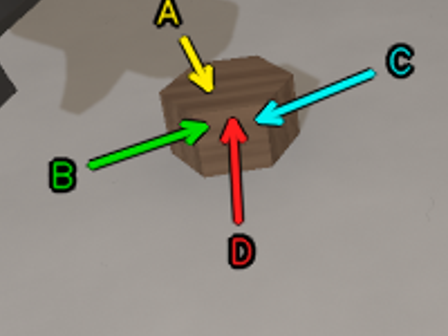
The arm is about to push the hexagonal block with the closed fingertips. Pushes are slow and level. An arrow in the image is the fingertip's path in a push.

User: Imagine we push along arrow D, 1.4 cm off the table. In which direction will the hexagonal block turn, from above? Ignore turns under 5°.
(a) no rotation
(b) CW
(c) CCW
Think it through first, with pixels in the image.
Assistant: The push goes from (238, 220) to (232, 121).
In the image, it goes mostly up.
The center of mass is at (232, 113).
The push's line passes through the center of mass.
Pushing up, through the center of mass, slides it with almost no turn.
Answer: a
